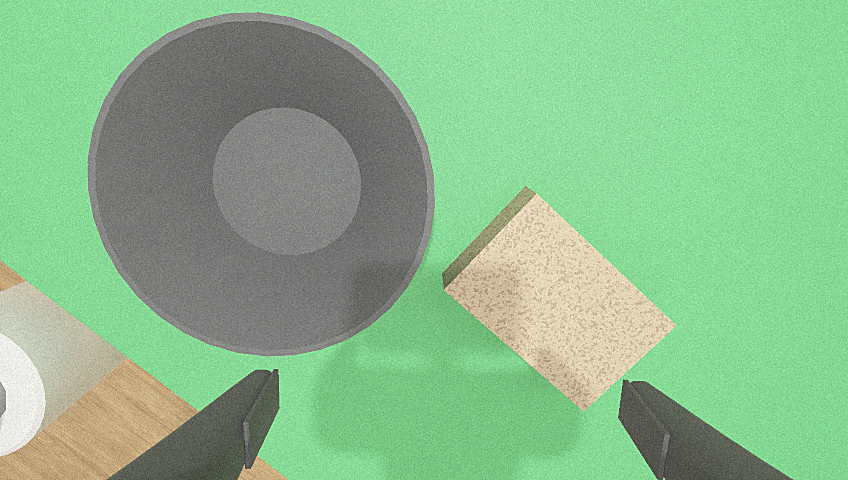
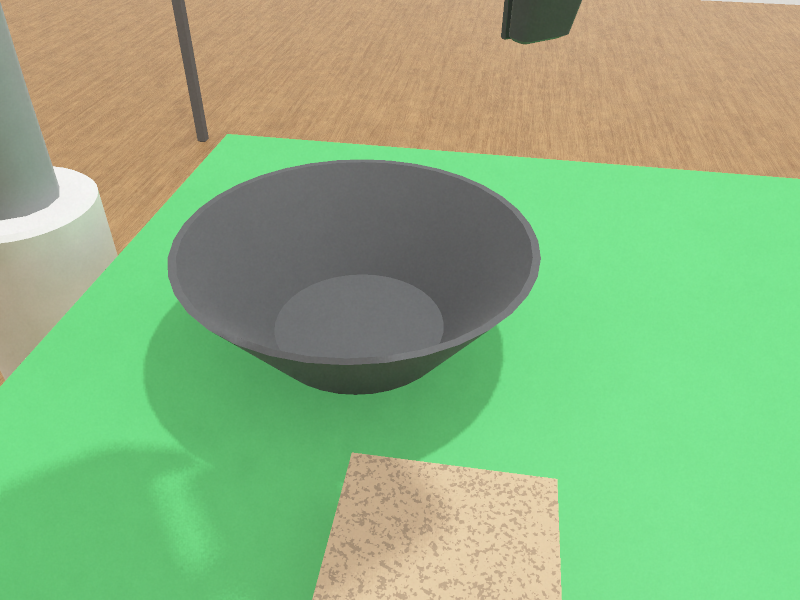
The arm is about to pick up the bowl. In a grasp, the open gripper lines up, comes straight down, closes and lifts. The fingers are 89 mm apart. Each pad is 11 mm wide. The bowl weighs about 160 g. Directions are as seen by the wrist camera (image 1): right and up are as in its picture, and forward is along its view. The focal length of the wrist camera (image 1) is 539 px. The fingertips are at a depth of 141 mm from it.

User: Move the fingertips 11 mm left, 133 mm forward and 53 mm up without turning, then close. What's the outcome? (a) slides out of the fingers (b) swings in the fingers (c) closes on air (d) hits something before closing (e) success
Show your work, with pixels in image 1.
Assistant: Open fingertips: [327, 210] and [502, 216]
Their height above the table: 36 mm
Way in: clear.
The fingers overlap it by 16 mm from their tips.
Width at the pads: 17 mm
Once gripped, the pads press on it about 25° from head-on.
Weight: about 160 g
Center of mass: [278, 188], 74 mm horizontally from the middle of where it's gripped
That's more twist than the pads can resist.
Answer: b

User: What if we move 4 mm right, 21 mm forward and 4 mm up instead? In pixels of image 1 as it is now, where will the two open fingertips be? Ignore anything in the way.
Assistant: [310, 354] and [606, 363]

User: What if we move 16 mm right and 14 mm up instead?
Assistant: [339, 333] and [679, 343]

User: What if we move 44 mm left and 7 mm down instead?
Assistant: [109, 416] and [451, 426]

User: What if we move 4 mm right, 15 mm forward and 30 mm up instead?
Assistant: [305, 271] and [613, 281]

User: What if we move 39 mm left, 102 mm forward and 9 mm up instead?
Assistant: [254, 306] and [451, 312]

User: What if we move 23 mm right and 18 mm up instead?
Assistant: [367, 319] and [707, 330]

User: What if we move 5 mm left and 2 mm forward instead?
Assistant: [262, 386] and [598, 396]

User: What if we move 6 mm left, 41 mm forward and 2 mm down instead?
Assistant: [294, 360] and [557, 368]
